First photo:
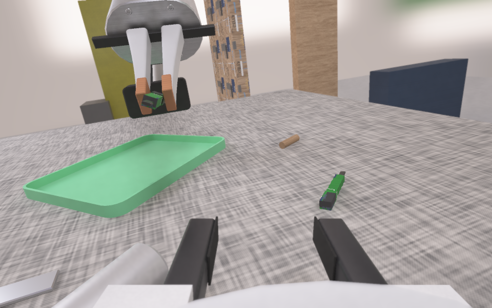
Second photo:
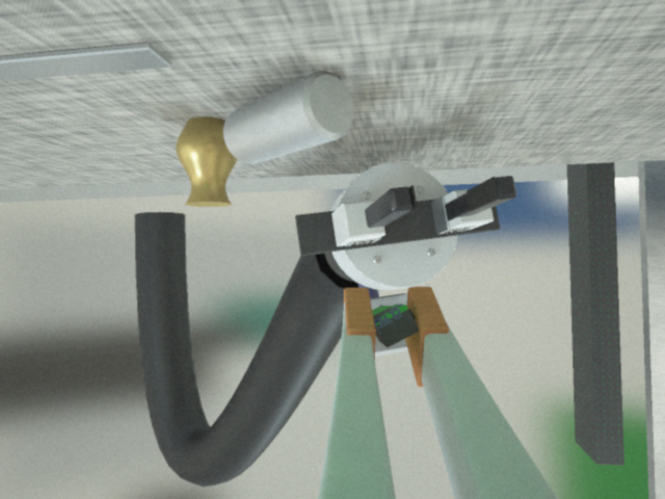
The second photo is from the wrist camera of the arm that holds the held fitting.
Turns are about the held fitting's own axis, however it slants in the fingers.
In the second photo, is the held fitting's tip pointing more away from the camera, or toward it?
Away
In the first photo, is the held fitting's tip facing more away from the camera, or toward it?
Toward
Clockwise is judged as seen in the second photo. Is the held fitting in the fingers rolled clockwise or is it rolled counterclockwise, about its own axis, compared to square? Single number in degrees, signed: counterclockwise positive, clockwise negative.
26
